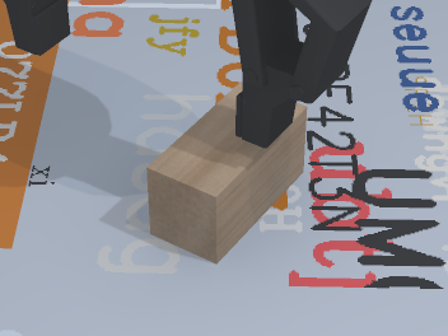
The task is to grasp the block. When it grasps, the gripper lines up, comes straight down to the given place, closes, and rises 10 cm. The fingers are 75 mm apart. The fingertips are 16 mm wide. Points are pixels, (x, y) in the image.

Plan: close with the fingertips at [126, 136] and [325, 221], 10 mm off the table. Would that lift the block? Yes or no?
Yes
